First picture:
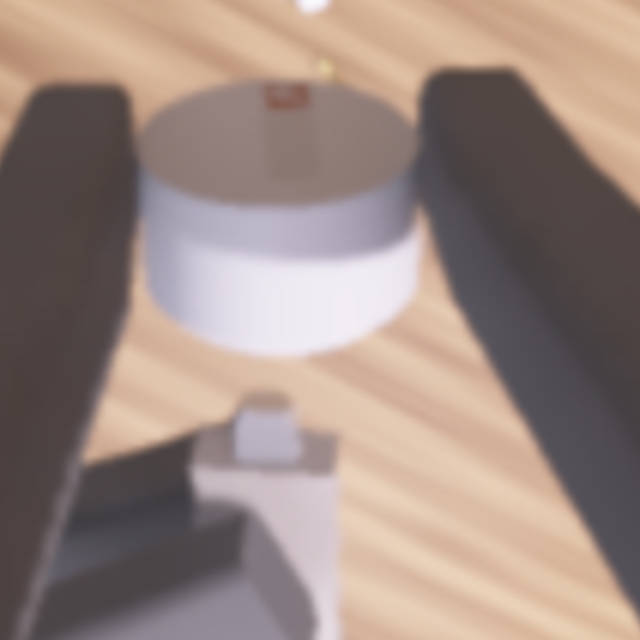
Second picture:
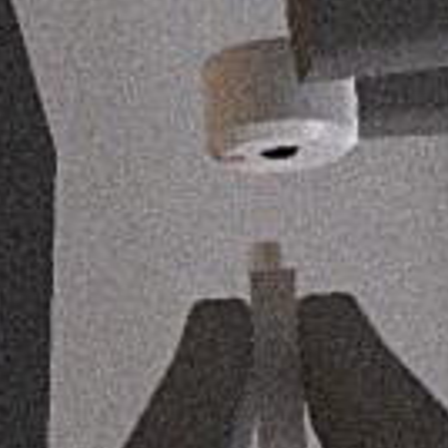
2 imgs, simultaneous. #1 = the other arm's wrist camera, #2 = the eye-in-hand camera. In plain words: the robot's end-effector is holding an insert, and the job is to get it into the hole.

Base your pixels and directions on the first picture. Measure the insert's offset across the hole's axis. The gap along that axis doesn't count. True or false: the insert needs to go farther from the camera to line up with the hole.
False
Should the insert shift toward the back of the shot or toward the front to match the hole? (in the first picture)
Toward the front
